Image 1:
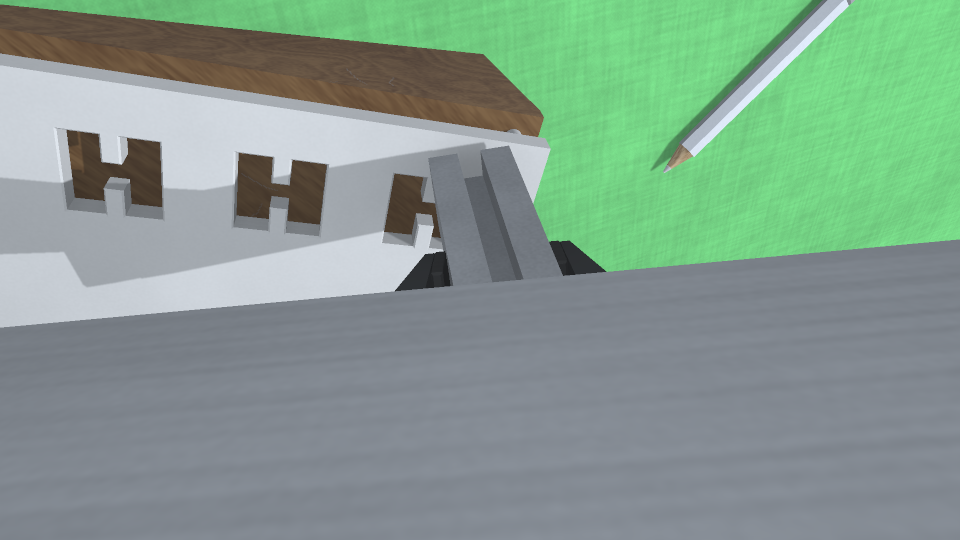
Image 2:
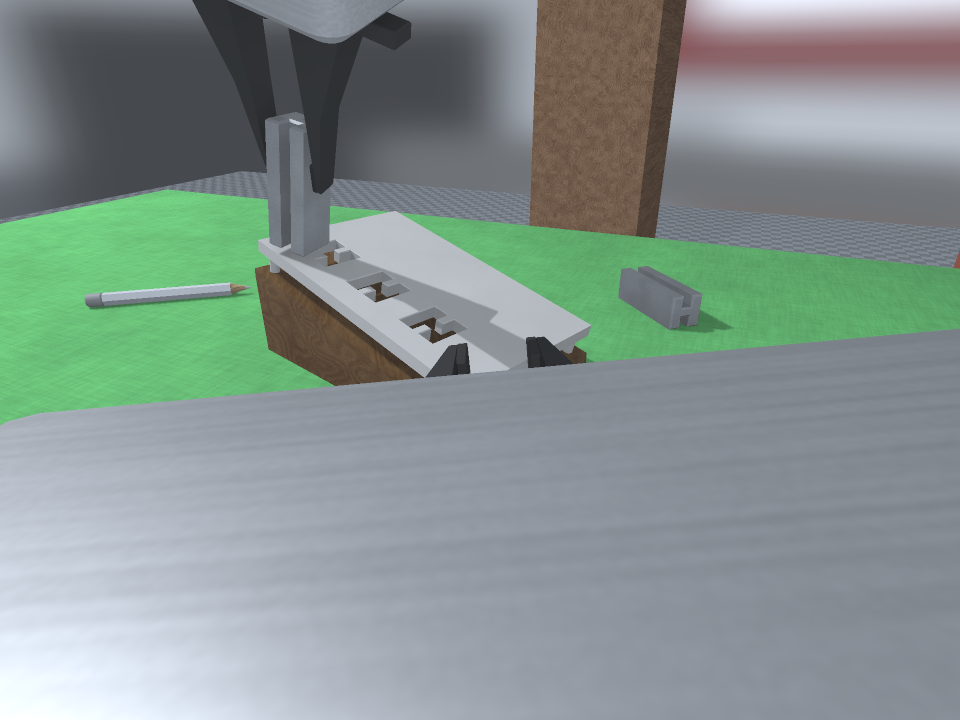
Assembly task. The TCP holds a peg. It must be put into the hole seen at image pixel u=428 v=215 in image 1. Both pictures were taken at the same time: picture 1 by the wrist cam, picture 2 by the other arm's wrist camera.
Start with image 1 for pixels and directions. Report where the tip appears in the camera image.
[472, 185]

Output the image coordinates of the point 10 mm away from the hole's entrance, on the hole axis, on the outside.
[431, 236]

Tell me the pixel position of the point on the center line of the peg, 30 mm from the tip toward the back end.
[491, 252]

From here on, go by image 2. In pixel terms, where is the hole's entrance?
[331, 252]

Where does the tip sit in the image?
[299, 244]

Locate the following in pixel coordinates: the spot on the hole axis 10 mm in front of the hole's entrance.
[331, 234]

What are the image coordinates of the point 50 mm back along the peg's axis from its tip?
[299, 142]

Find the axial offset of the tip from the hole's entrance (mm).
3.1 mm

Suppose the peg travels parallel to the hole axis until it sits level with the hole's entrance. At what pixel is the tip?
[299, 250]

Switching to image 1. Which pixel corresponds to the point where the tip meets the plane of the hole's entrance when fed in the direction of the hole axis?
[470, 179]

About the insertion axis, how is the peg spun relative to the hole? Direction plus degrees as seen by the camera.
CCW 19°

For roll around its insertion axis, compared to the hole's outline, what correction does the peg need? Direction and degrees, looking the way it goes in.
Clockwise 19°

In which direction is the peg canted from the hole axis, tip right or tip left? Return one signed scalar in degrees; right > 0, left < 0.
0

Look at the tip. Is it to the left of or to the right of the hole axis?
right

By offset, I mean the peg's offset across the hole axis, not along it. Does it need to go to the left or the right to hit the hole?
left

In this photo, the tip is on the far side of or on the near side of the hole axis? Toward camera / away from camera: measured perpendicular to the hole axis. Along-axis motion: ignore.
near side

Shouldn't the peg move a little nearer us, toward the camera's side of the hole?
No

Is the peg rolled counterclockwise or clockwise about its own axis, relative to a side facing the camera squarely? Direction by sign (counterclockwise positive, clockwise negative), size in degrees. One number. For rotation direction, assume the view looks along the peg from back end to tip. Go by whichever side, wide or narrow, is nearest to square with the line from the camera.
-8

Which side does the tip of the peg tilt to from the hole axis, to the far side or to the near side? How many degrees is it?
0°

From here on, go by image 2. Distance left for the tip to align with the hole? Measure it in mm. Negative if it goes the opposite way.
-15.0
